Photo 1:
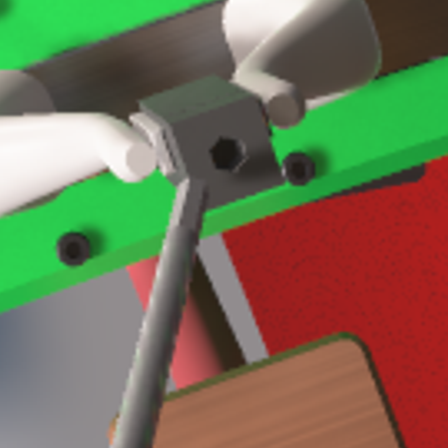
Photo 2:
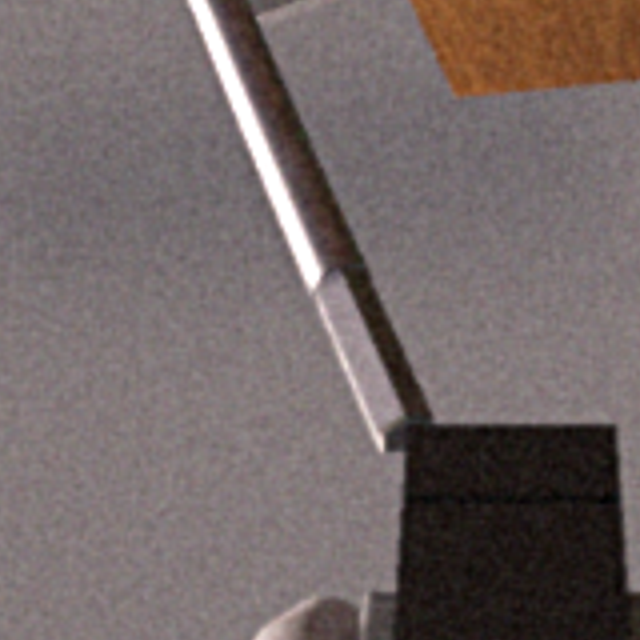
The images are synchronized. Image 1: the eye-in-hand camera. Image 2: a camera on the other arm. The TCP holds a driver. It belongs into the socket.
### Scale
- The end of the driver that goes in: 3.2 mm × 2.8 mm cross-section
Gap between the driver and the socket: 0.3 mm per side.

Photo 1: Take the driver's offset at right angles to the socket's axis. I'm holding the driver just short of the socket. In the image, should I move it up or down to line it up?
up
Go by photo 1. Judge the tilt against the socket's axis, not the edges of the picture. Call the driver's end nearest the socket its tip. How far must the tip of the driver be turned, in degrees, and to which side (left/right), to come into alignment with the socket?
15 degrees, left
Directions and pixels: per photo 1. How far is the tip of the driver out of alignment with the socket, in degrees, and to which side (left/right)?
15 degrees, right
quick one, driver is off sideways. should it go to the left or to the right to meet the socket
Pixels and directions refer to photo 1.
to the right
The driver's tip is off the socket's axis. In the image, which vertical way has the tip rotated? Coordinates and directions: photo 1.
Up
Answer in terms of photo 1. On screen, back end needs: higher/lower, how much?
Higher, 21°
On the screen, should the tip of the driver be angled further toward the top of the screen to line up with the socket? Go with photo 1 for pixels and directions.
No
